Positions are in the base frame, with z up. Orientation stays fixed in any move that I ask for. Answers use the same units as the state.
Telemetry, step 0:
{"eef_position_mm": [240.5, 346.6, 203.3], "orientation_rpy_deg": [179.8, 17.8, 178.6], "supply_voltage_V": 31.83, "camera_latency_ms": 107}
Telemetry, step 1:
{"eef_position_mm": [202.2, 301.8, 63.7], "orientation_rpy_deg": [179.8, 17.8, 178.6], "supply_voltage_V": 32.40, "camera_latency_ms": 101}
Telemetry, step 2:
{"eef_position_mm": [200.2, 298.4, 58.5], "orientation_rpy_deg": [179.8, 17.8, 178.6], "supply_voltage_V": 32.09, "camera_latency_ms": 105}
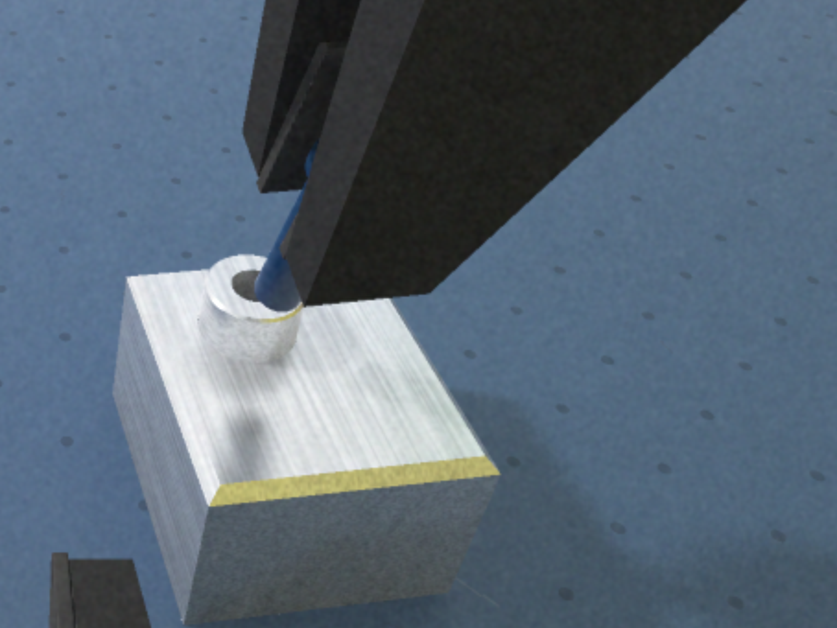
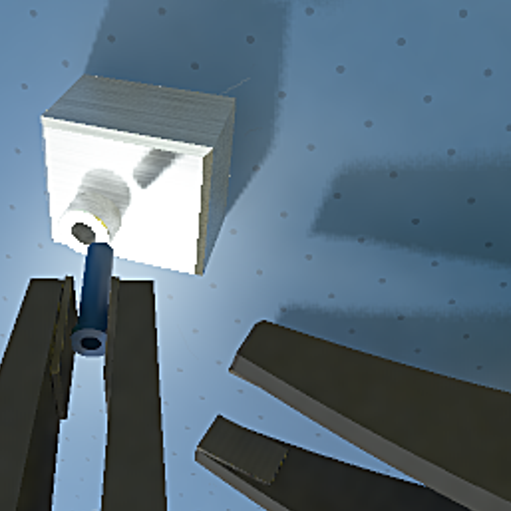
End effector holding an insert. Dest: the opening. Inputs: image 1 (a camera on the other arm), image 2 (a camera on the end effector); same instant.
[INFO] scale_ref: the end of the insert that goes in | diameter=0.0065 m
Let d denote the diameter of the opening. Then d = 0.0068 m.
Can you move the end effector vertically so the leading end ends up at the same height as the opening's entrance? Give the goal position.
[200.2, 298.4, 53.5]
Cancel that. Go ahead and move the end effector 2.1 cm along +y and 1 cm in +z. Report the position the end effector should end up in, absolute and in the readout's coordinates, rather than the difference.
[200.2, 319.4, 68.5]
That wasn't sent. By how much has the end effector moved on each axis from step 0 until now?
[-40.3, -48.2, -144.8]
